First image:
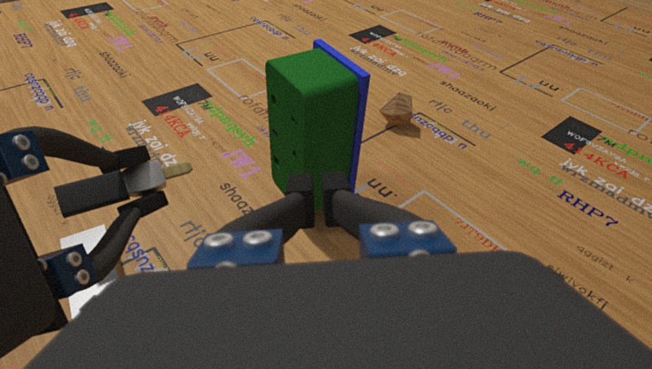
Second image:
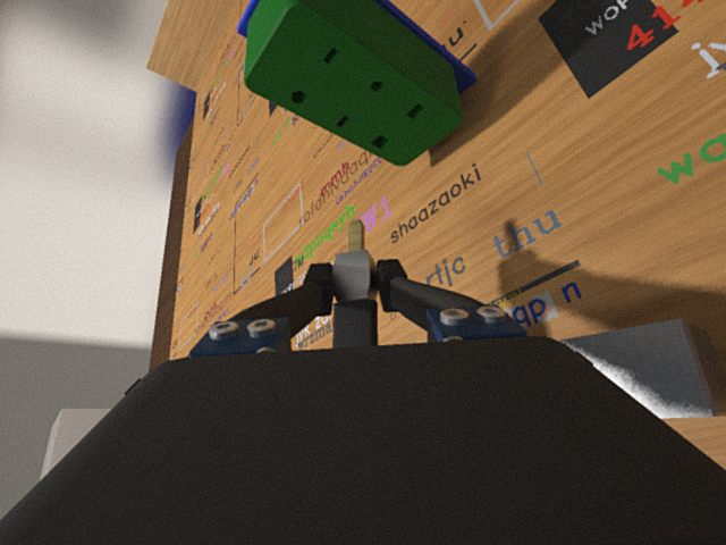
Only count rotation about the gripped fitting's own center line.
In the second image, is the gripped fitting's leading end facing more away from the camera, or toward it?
Away
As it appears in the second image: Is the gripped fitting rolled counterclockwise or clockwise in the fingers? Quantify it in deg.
Counterclockwise, 18 deg
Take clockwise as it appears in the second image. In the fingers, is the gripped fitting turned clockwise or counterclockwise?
Counterclockwise
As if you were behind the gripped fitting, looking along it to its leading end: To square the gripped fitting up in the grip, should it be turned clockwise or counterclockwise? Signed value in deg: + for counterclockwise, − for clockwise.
-18
